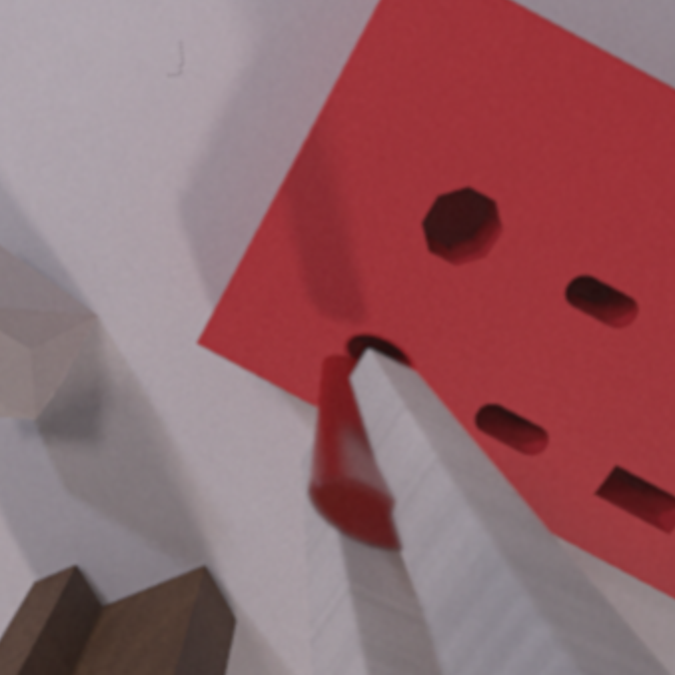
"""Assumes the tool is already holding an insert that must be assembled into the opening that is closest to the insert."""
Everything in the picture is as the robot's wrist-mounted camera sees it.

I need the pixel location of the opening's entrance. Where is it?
x=379, y=358
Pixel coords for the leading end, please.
x=352, y=375
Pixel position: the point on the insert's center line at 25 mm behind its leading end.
x=355, y=408
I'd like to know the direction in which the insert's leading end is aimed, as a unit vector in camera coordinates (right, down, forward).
[0.16, -0.19, 0.97]
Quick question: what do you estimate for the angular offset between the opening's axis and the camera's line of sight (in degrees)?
17
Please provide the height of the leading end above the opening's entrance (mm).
9.3
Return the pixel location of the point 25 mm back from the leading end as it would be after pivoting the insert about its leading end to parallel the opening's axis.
x=353, y=433
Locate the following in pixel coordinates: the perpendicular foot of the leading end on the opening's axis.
x=381, y=376
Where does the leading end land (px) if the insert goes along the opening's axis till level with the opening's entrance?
x=352, y=358
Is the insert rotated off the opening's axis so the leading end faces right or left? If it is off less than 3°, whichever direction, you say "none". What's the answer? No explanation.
none
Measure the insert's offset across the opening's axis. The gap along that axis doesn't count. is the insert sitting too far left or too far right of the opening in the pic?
too far left
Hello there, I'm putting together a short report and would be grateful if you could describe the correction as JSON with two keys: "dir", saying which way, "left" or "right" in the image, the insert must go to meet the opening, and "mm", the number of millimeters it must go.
{"dir": "right", "mm": 4.5}
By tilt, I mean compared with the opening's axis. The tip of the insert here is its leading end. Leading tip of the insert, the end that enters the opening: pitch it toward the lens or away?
Toward the lens
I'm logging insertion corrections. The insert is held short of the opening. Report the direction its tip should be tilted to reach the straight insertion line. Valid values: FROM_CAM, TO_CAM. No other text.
TO_CAM
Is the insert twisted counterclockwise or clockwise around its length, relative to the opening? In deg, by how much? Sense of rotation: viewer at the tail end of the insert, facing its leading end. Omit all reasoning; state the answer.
0°
